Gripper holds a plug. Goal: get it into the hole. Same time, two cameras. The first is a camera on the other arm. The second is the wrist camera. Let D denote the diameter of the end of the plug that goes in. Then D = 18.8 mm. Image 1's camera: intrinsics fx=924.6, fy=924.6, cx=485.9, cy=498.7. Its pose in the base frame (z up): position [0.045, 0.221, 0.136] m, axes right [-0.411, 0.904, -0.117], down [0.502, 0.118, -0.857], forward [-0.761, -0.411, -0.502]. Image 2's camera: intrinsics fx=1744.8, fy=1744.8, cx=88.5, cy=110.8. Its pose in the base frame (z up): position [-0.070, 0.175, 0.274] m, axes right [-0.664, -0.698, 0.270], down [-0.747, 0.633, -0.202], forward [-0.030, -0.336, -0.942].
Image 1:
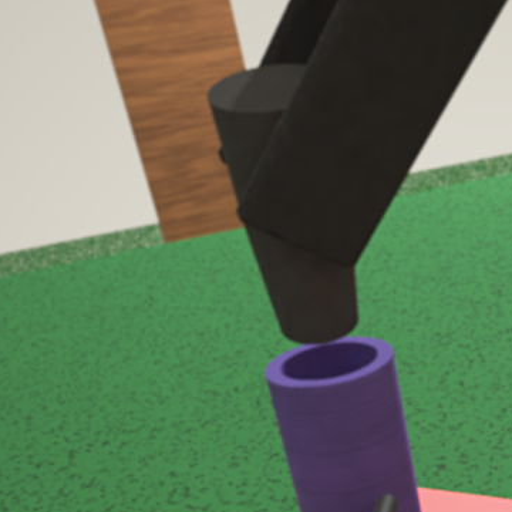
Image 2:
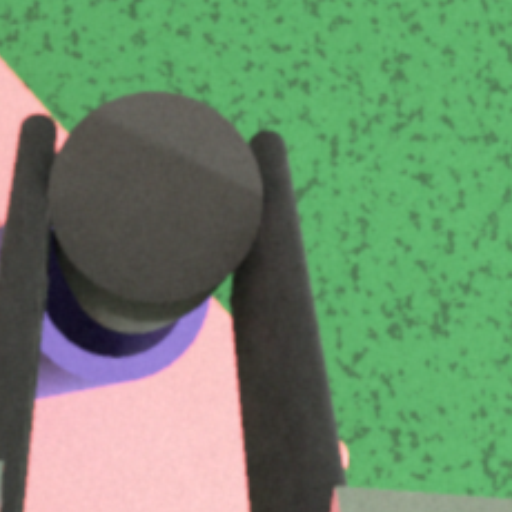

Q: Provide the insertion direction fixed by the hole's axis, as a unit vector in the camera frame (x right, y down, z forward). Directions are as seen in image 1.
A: [0.12, 0.86, 0.50]
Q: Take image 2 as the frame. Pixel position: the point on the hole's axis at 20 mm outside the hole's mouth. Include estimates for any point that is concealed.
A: (165, 257)
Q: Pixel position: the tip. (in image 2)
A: (133, 268)
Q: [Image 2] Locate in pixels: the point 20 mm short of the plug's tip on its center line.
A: (142, 239)
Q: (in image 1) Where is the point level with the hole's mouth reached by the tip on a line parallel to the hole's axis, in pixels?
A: (328, 360)
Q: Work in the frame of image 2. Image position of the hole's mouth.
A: (114, 277)
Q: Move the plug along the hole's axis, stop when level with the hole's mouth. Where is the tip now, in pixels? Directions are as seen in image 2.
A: (114, 276)
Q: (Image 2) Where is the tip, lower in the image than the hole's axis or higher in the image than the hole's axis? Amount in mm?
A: 0.2 mm higher
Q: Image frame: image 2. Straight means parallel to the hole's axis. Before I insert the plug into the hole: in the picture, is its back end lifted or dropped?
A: Lifted
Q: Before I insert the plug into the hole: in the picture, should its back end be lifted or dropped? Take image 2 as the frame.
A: Dropped
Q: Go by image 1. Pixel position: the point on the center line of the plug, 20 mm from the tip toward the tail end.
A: (299, 226)
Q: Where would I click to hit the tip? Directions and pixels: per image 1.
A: (319, 322)
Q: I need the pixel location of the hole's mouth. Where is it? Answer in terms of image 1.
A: (329, 360)
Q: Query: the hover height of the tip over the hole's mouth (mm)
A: 7.9
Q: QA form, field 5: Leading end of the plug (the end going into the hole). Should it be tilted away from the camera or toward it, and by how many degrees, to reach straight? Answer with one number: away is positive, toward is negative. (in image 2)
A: -13°
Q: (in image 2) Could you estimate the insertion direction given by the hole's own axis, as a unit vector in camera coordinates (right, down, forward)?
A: [-0.27, 0.20, 0.94]
